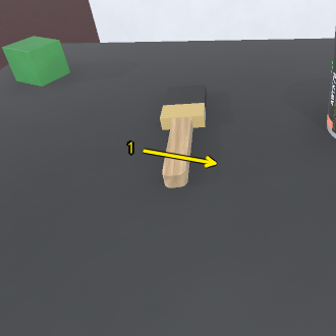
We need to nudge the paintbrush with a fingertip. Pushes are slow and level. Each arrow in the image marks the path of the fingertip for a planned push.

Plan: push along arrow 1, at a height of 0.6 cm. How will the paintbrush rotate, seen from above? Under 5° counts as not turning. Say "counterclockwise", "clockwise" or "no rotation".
counterclockwise
